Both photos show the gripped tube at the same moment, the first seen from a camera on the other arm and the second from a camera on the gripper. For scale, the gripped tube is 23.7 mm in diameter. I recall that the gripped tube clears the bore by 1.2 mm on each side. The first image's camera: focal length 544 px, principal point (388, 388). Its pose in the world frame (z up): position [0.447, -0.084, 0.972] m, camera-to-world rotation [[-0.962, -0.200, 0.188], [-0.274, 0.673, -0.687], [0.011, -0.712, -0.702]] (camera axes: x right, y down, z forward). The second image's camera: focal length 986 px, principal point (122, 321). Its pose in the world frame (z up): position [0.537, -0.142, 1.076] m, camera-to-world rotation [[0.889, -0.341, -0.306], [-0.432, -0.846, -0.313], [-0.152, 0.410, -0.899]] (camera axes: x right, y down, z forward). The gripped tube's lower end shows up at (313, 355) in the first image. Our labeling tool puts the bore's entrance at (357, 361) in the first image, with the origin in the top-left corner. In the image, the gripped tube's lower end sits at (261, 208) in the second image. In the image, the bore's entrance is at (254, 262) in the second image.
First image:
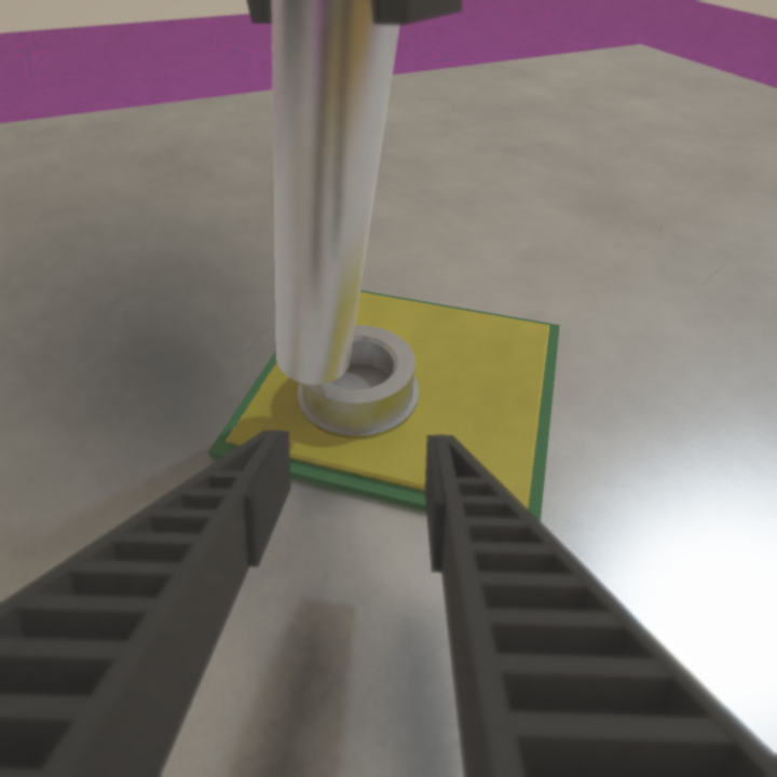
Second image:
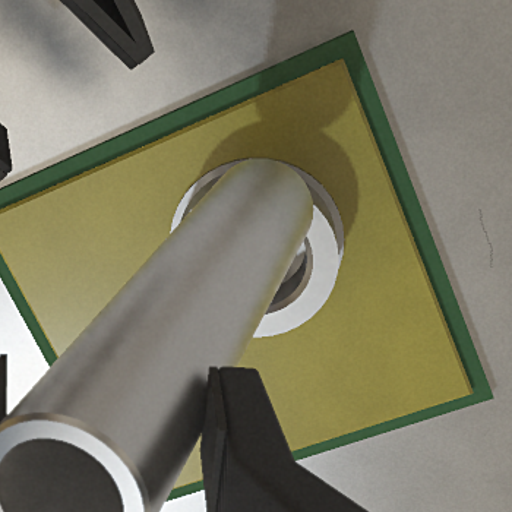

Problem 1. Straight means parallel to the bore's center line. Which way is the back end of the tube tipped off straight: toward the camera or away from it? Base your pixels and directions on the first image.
The back end is tipped toward the camera.

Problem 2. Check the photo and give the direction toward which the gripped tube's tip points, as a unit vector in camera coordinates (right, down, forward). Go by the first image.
[-0.15, 0.62, 0.77]

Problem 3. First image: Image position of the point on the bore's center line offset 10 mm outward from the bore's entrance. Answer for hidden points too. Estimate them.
(356, 339)

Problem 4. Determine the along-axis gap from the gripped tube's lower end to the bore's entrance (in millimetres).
13.7

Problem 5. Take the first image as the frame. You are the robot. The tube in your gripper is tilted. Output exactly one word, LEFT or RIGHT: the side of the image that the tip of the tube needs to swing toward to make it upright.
RIGHT

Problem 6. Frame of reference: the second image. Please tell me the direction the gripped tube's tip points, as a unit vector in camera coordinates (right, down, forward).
[0.33, -0.40, 0.86]

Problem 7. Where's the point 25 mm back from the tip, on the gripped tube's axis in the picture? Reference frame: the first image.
(317, 298)

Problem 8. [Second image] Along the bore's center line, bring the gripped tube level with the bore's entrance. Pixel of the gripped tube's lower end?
(263, 191)

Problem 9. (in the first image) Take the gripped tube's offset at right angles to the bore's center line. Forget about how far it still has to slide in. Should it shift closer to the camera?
No

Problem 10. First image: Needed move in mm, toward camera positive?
-11.3 mm

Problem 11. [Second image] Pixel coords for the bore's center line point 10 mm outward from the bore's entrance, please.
(252, 277)

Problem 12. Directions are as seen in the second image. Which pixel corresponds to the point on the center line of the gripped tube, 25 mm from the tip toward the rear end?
(236, 244)

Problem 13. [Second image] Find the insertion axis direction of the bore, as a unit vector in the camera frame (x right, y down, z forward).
[0.15, -0.41, 0.90]

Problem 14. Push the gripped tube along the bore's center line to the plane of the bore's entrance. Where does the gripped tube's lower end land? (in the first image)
(317, 386)
